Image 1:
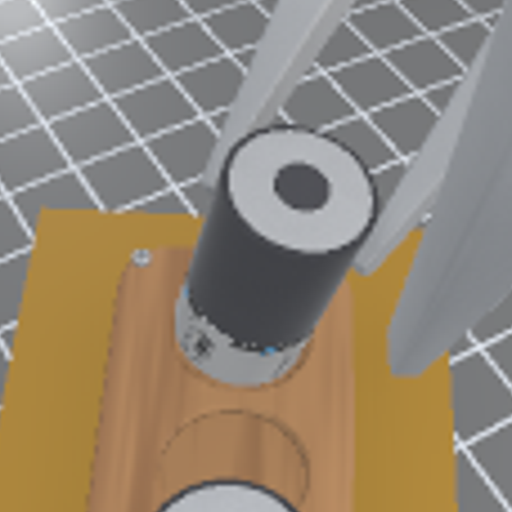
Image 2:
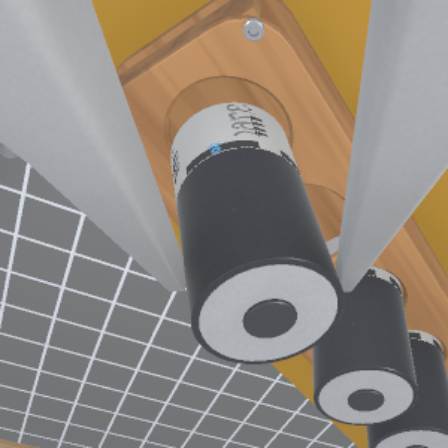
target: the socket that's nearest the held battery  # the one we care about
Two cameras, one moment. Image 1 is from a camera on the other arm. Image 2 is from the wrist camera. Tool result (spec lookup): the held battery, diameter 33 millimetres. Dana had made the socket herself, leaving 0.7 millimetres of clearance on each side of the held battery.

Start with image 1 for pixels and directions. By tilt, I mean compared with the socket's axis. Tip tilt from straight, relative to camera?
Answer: 6.4° away from the camera.
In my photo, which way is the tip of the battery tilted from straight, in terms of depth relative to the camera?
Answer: Away from the camera
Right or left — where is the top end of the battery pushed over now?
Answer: It is pushed over to the right.
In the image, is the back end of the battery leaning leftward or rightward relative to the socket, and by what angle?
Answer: Rightward, 10.2°
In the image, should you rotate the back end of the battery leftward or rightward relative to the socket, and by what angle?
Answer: Leftward, 10.2°
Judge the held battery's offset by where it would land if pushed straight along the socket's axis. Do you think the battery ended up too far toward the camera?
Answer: Yes
